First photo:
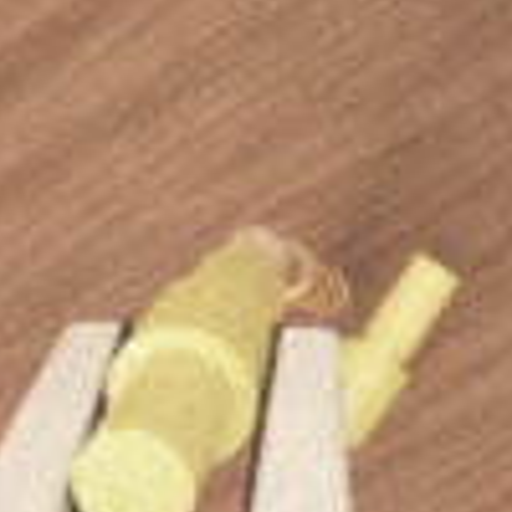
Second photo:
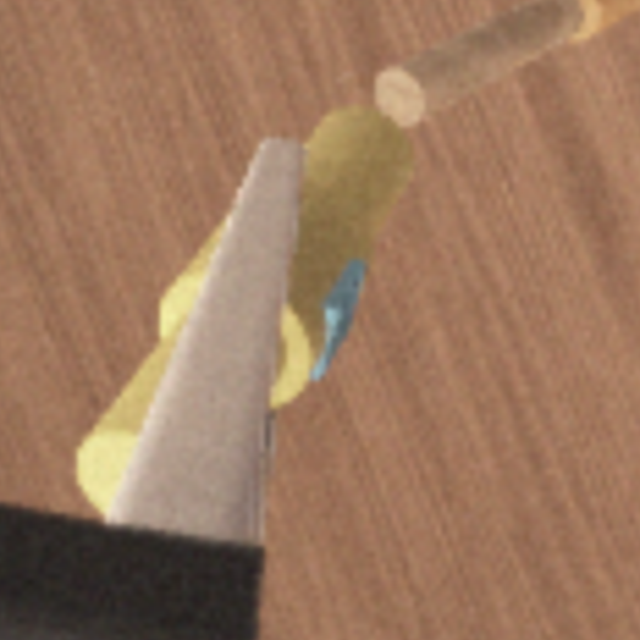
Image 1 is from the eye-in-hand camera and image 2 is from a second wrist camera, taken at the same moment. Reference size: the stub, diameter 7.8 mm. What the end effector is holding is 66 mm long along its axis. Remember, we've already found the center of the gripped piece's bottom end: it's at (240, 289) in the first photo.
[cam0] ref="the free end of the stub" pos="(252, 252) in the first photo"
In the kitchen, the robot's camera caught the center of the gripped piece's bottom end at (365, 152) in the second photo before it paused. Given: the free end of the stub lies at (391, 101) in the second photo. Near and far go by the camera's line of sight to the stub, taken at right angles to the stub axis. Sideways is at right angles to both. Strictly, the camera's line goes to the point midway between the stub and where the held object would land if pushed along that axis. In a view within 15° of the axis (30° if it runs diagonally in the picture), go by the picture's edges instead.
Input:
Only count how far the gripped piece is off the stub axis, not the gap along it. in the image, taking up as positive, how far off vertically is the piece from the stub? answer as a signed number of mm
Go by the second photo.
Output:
-4.1 mm
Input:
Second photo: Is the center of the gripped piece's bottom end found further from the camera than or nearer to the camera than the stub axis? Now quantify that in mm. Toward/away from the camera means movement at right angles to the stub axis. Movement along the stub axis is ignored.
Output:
4.0 mm nearer
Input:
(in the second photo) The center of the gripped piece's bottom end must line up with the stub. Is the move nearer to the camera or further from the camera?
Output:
further
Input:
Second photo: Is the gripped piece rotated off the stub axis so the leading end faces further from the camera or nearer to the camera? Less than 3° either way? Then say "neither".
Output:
further
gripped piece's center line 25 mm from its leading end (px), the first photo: (207, 349)
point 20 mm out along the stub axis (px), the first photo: (235, 243)
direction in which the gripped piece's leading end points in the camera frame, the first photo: [0.04, -0.08, 1.00]
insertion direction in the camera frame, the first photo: [0.00, 0.24, 0.97]
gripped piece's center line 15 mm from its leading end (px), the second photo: (323, 212)
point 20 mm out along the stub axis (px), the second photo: (292, 152)
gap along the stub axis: 13.0 mm
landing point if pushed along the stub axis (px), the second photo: (427, 118)
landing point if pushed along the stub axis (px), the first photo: (251, 293)
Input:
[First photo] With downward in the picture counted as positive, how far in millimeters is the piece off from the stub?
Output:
+5.7 mm
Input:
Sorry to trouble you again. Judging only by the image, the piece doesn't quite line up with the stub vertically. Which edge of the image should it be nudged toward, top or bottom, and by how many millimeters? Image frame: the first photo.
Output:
Top, 5.7 mm
